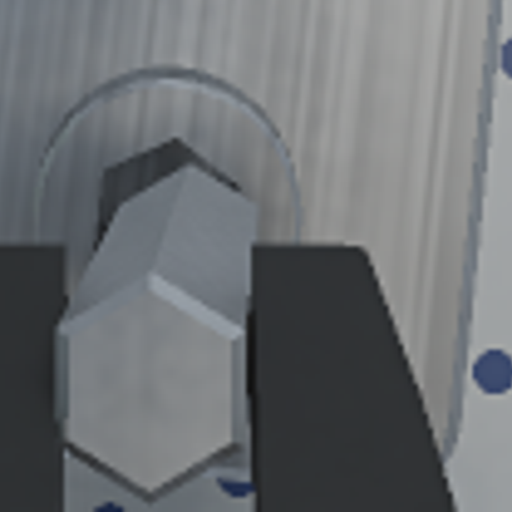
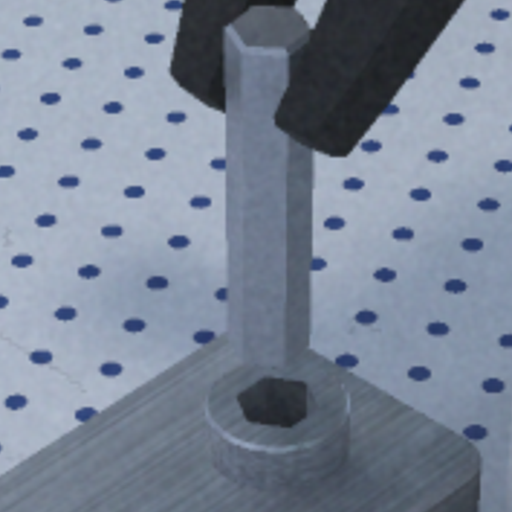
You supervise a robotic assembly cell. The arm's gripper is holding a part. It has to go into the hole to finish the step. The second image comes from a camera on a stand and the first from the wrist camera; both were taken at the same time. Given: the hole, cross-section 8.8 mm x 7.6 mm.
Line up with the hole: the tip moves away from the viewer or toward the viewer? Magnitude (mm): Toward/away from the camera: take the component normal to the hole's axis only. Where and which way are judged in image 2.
Toward, 0.9 mm
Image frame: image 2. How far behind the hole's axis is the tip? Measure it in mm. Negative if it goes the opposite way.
0.9
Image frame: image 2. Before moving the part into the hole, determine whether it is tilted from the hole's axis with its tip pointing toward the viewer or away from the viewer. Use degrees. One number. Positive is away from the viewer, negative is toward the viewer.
4
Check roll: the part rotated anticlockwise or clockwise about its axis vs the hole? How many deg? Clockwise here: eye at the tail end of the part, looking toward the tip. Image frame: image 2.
Anticlockwise, 7°
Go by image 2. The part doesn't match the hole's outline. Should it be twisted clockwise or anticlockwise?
clockwise
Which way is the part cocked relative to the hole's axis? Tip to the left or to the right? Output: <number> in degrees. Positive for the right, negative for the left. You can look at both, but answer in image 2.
-1
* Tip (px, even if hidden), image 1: (189, 245)
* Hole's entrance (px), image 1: (166, 219)
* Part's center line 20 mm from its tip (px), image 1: (171, 310)
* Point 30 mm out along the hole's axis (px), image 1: (168, 347)
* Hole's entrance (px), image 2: (277, 402)
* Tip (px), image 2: (268, 345)
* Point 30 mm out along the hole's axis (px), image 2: (275, 149)
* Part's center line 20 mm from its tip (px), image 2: (269, 185)
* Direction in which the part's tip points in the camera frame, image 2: [0.03, 0.65, 0.76]
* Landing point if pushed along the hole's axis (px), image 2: (269, 396)
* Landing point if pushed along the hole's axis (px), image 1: (188, 223)
